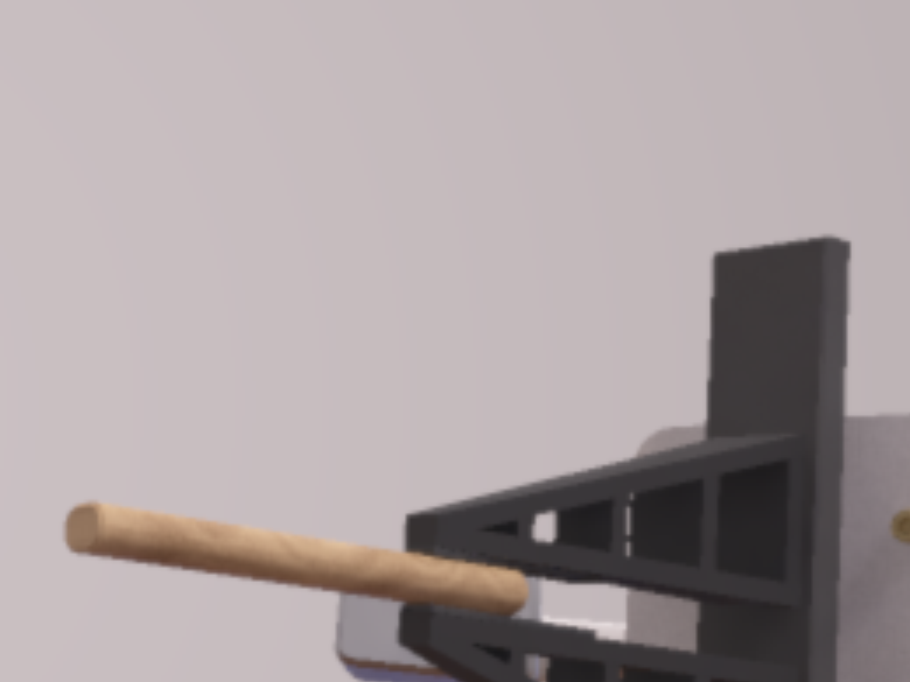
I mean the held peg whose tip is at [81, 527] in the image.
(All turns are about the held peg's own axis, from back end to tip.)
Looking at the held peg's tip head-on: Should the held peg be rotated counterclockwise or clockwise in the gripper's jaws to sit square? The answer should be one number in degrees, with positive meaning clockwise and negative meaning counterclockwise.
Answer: 4.0
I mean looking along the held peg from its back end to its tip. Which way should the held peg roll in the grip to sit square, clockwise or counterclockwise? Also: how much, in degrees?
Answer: 4.0° counterclockwise
